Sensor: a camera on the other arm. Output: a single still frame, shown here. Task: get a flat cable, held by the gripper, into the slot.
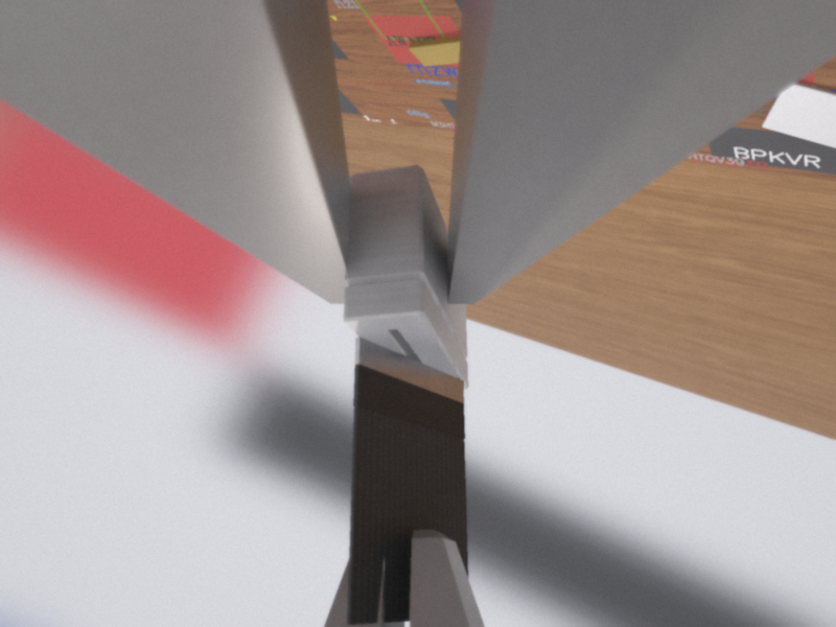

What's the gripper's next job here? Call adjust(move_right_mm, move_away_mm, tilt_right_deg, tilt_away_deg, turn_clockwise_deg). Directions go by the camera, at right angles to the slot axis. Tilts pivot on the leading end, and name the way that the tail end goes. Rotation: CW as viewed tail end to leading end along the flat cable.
adjust(0.0, 0.2, 0, 0, 23)
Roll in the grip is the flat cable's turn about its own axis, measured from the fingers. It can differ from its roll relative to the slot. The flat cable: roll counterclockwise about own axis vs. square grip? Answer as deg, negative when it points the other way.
23.1
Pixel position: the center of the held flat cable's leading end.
[414, 361]
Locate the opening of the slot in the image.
[414, 360]
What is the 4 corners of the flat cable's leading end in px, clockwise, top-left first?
[357, 338], [361, 337], [462, 380], [458, 381]
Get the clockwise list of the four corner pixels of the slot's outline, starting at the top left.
[386, 330], [396, 329], [437, 384], [429, 385]
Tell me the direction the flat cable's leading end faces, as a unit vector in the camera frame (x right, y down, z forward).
[0.00, -0.93, 0.38]
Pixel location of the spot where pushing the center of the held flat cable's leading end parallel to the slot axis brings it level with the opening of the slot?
[414, 360]
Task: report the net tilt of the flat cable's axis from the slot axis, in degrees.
0.0 degrees
